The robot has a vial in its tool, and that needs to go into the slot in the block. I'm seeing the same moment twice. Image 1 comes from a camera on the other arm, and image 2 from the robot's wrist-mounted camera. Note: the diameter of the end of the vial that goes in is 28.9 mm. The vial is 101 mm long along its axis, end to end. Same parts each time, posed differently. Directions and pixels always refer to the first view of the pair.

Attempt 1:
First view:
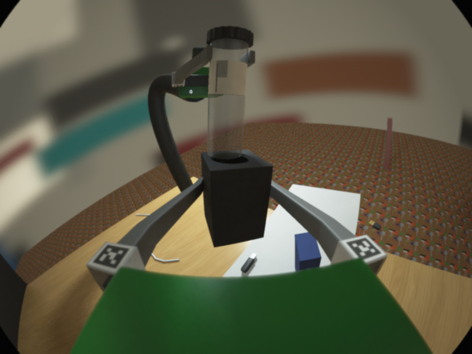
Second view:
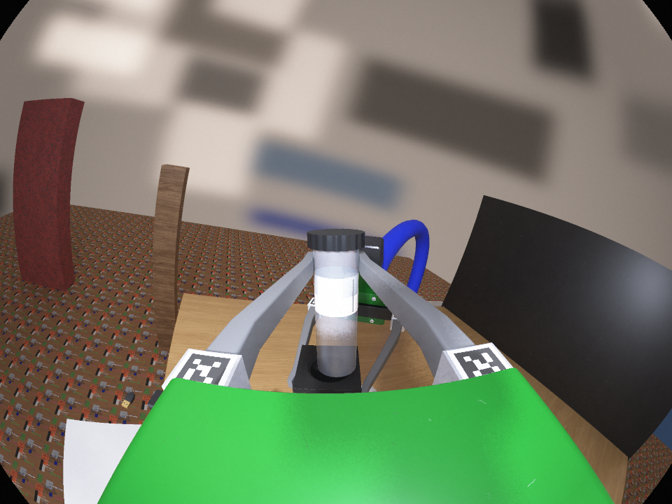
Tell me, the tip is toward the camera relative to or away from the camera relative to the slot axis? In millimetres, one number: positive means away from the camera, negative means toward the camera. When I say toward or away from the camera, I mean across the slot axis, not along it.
1
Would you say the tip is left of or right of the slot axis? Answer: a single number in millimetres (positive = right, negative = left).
-6
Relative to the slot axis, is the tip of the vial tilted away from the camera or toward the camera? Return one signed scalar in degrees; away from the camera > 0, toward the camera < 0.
4

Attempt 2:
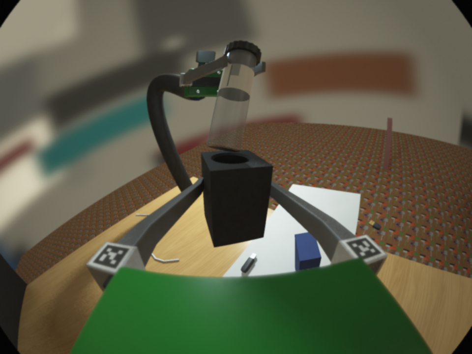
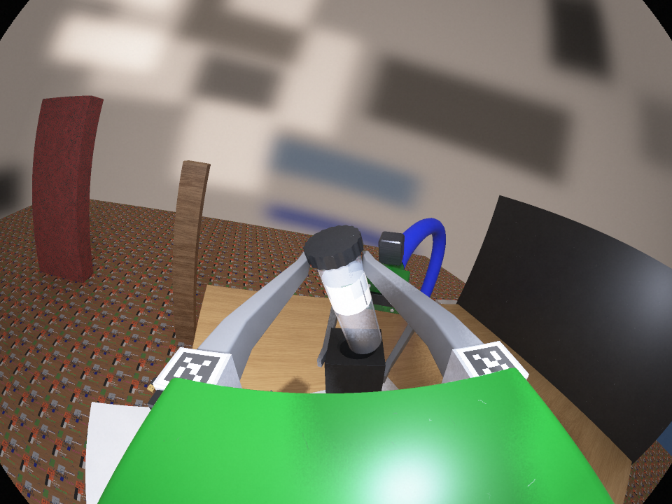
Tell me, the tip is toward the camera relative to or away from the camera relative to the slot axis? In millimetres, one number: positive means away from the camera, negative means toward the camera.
0
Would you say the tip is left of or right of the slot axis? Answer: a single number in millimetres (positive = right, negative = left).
-7
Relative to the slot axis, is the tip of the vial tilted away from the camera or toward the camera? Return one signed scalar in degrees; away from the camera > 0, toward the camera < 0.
-20

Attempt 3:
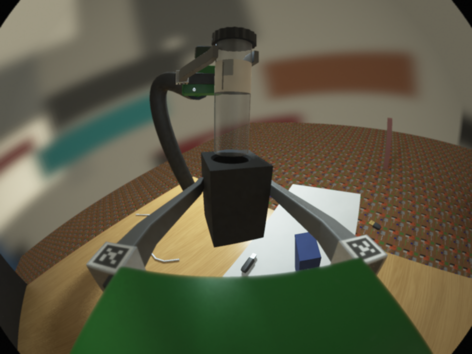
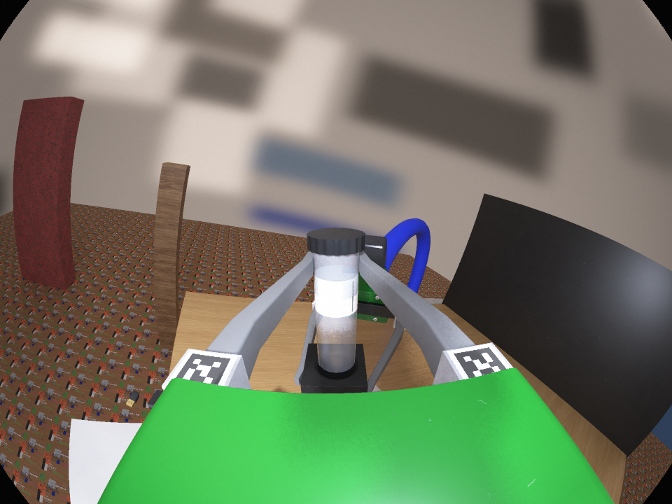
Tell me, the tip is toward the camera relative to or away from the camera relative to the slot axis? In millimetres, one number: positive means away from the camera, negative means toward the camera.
0
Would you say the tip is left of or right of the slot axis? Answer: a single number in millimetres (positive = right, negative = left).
0
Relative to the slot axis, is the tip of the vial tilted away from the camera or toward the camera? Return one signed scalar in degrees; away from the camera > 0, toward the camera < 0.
0

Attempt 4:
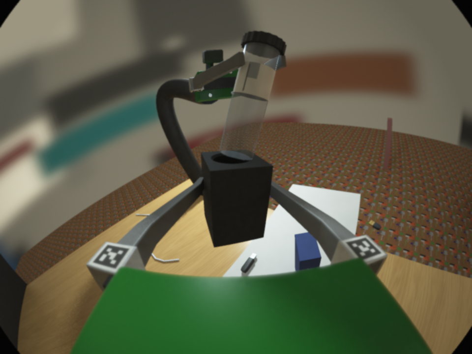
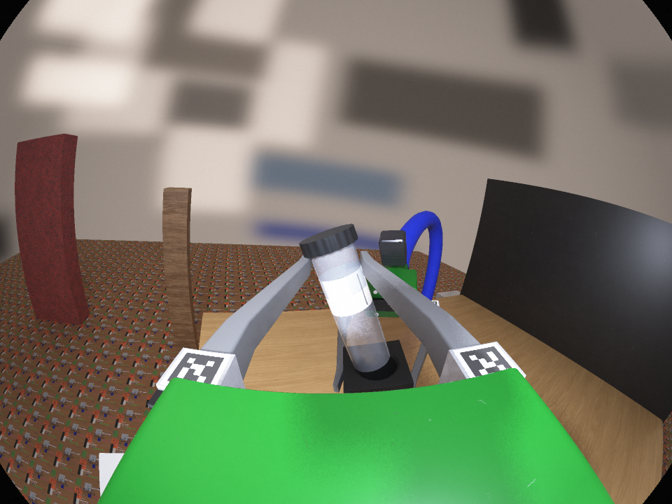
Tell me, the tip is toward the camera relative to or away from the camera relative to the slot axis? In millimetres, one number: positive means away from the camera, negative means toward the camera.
-2
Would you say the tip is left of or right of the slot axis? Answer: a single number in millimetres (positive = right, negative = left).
4
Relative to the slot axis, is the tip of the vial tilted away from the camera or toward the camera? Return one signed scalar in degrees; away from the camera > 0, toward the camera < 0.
-1

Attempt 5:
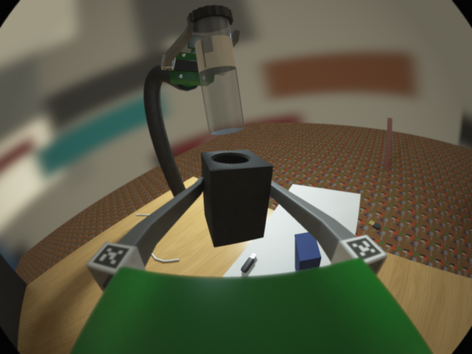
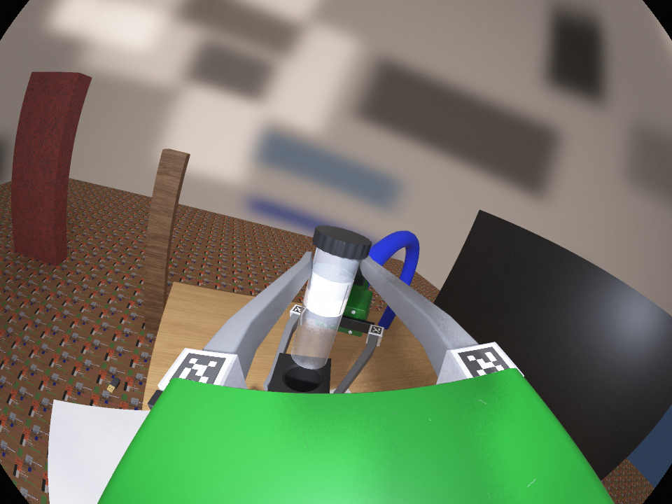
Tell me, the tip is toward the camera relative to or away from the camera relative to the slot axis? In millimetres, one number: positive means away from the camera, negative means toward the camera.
-2
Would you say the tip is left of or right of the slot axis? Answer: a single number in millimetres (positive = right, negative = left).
-4
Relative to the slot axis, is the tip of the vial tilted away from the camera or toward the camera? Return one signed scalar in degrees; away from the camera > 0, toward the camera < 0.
2
